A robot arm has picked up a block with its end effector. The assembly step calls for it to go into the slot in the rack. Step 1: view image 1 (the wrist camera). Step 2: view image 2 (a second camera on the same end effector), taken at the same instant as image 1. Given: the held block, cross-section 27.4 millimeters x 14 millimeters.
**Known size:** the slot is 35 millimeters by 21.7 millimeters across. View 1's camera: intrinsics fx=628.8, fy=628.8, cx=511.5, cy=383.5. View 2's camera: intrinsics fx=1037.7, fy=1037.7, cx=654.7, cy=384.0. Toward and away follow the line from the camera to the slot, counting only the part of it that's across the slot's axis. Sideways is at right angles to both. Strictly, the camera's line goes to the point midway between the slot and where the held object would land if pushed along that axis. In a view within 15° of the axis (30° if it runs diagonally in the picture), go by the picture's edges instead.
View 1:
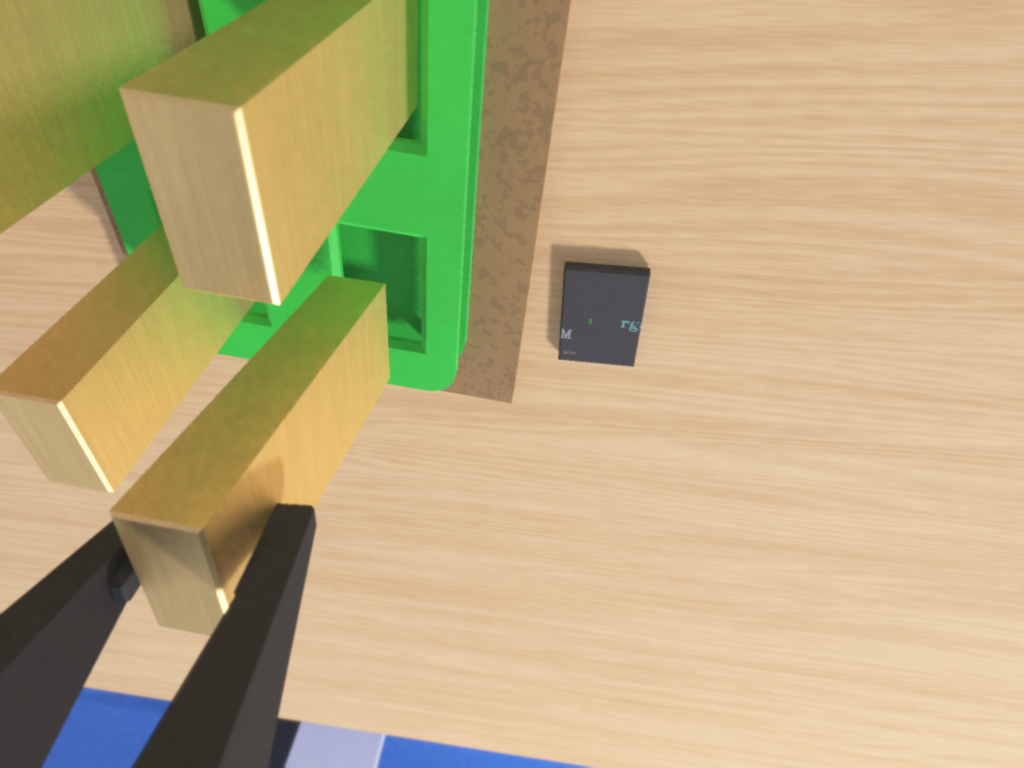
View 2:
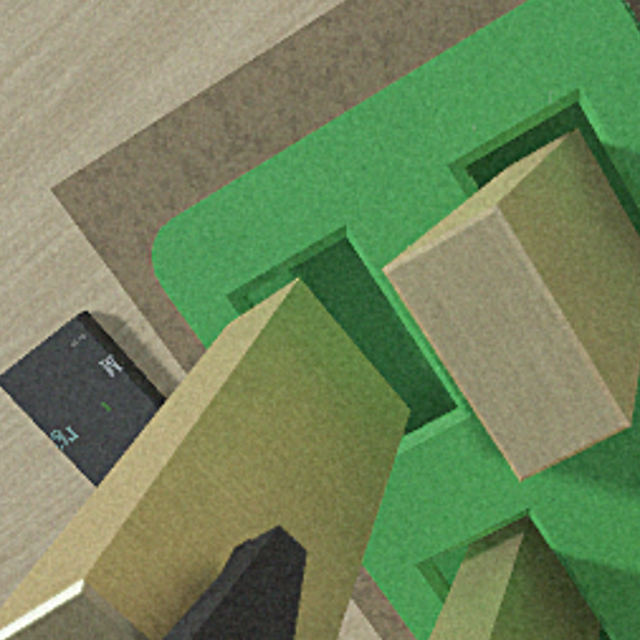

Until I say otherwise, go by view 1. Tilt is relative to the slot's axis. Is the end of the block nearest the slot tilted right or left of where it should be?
right
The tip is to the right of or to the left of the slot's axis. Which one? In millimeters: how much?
0 mm
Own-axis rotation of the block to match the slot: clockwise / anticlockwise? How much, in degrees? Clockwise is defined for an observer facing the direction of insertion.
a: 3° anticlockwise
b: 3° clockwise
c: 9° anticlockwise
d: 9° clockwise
b
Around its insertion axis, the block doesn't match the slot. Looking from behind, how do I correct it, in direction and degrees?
Clockwise by 3°
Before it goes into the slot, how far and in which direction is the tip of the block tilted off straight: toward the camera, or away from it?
7° away from the camera
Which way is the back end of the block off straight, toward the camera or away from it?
Toward the camera, by 7°.
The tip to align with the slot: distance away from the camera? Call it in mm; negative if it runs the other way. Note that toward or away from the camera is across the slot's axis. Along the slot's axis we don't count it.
-2
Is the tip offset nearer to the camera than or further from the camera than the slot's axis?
Further
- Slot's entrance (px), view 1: (379, 291)
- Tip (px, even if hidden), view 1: (361, 327)
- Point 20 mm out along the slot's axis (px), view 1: (355, 340)
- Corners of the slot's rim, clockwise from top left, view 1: (333, 226), (420, 240), (420, 348), (345, 335)
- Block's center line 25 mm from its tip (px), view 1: (320, 384)
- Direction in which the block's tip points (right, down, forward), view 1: [0.17, -0.57, 0.80]
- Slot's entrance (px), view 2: (350, 356)
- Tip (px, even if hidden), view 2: (322, 367)
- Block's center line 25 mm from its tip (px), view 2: (282, 442)
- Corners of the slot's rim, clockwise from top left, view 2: (239, 299), (343, 238), (457, 412), (356, 466)
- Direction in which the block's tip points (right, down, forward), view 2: [-0.07, -0.43, 0.90]
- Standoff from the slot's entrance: 13 mm
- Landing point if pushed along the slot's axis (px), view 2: (347, 343)
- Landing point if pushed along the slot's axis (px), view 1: (376, 297)
